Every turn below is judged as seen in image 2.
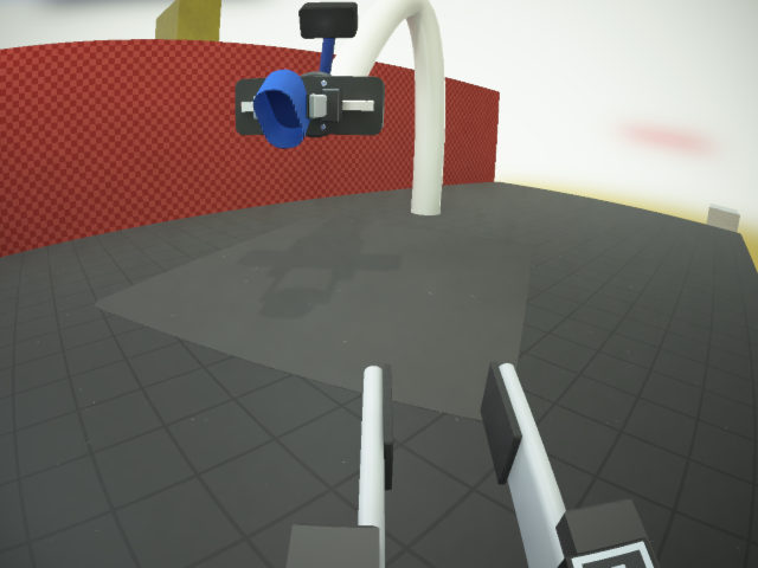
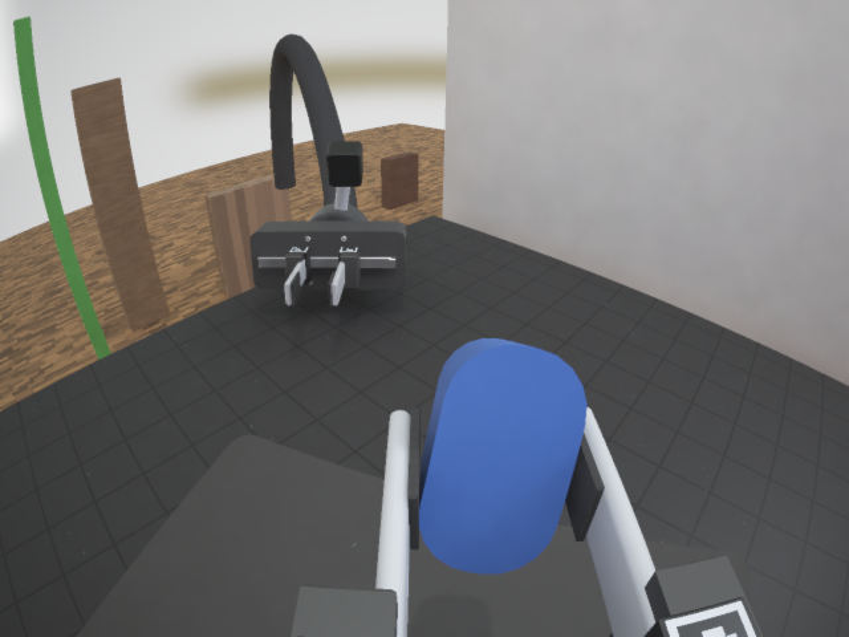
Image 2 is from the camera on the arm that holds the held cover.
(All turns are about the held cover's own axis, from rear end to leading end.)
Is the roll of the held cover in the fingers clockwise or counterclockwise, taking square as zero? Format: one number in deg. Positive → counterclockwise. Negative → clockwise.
-11.7
